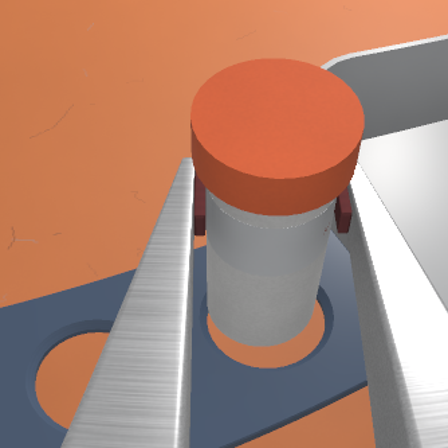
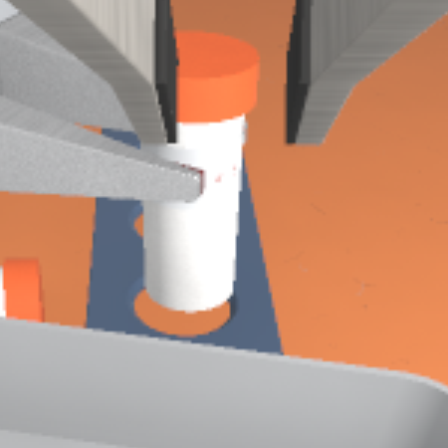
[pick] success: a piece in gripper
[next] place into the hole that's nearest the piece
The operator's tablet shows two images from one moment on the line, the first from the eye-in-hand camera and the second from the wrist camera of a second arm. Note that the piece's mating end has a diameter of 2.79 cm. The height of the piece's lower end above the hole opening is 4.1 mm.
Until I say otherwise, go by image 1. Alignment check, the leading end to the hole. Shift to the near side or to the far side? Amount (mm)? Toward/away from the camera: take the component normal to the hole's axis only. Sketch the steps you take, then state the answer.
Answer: Image 1: leading end at (260, 302), hole at (266, 314)
Image 2: leading end at (189, 287), hole at (182, 299)
Let g be the gap along the axis, d the offset away from image 1's camera, and s the offset to the right in image 1
s ≈ -2.0 mm
In image 1 it looks 3.1 mm out along the axis: 0.54 g + 0.84 d + 0.01 s = 3.1
In image 2 it looks 4.0 mm out along the axis: 0.8 g - 0.29 d - 0.53 s = 4.0
Solving: g = 4.1 mm, d = 1.1 mm
=> Near side, 1.1 mm

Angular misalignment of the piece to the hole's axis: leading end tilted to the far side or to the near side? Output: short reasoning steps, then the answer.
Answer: Leading end at (260, 302)
50 mm back along its center line: (271, 183)
If it were straight, that would be at (271, 174)
The difference has a component of 8.3 px to the near side
At about 3.35 px/mm, that's 8.3 / 3.35 = 2.5 mm
Its upper end leans asin(2.5 / 50) = 3° that way, so its leading end points to the far side
=> Far side
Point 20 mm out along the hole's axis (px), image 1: (271, 272)
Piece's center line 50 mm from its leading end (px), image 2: (191, 134)
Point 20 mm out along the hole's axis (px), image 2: (186, 246)
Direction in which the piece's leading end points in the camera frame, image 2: [-0.04, 0.71, 0.70]
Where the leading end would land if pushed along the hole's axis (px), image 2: (188, 298)
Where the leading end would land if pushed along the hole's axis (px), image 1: (259, 311)
